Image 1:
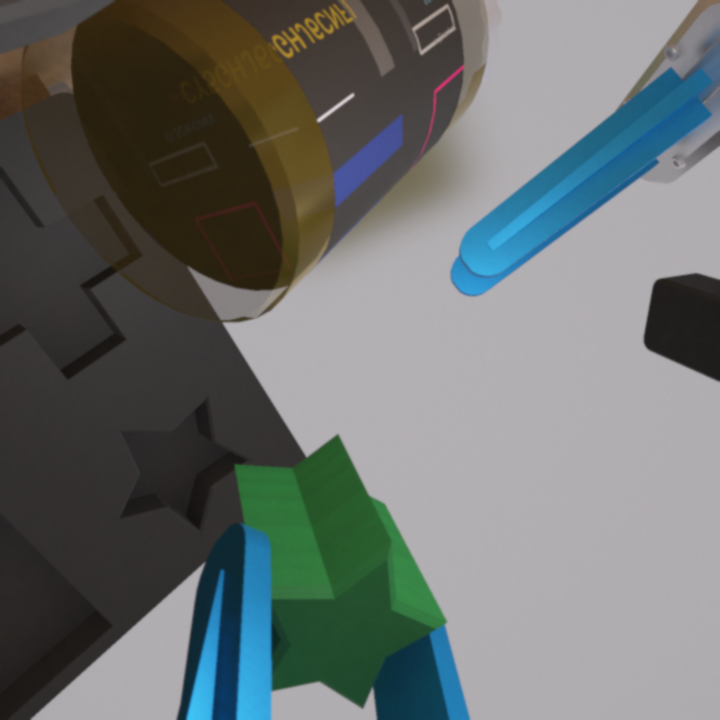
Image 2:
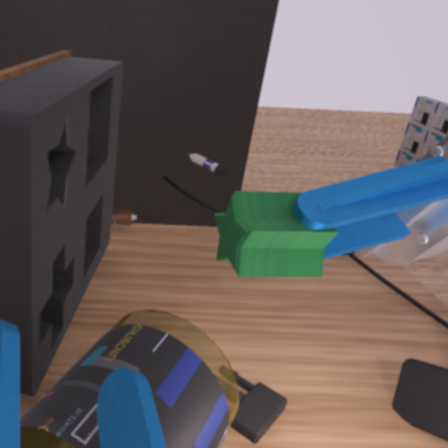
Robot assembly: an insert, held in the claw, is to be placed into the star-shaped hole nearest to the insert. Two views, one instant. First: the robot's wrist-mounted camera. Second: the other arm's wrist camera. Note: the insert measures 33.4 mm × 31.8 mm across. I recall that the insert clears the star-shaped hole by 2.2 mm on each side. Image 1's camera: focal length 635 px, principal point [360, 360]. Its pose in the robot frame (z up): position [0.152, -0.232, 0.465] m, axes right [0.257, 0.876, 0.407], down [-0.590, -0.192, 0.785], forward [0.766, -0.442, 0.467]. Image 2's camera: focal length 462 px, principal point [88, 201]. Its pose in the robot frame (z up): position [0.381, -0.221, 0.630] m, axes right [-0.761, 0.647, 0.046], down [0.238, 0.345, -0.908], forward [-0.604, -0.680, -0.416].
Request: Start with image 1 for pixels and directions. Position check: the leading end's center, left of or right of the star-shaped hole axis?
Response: Left
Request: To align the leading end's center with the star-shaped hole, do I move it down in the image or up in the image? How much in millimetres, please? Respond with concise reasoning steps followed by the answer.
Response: Leading end at [301, 504], star-shaped hole at [181, 469]
Gap along the axis ≈ 72.7 mm
Pushed straight in, it lands at [176, 417]
Its miss has a component of 52.4 px up in the image
Scale that way ≈ 3.19 px/mm
Offset = 52.4 / 3.19 = 16.4 mm
=> Down, 16.4 mm
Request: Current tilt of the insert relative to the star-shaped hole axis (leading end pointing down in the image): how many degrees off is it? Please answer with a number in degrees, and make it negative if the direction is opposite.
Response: -9
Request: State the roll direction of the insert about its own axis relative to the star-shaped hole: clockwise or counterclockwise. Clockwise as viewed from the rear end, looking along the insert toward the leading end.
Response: Counterclockwise
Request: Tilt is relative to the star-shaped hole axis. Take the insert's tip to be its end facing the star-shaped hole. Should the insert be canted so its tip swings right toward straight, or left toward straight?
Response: Left
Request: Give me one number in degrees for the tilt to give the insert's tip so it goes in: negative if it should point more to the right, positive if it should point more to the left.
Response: +20°
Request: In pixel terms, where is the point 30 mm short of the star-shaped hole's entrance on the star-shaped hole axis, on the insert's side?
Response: [222, 504]
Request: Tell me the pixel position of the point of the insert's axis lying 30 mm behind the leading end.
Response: [335, 608]
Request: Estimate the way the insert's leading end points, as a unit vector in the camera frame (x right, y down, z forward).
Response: [-0.26, -0.36, 0.89]
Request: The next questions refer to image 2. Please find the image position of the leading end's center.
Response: [228, 234]
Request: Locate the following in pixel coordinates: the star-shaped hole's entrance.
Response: [61, 168]
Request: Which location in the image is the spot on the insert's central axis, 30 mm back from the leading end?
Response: [298, 235]
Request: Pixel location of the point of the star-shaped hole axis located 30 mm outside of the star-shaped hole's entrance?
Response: [129, 178]
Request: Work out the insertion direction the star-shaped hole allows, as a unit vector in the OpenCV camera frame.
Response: [-0.96, -0.15, 0.23]
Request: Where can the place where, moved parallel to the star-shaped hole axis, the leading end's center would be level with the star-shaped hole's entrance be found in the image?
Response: [55, 206]
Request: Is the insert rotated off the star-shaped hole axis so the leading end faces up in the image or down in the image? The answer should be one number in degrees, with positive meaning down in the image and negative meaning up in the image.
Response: +7
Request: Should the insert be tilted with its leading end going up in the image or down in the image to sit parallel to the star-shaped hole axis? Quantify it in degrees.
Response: Up, 7°
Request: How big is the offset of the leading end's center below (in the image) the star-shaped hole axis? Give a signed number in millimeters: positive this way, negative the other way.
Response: +16.4
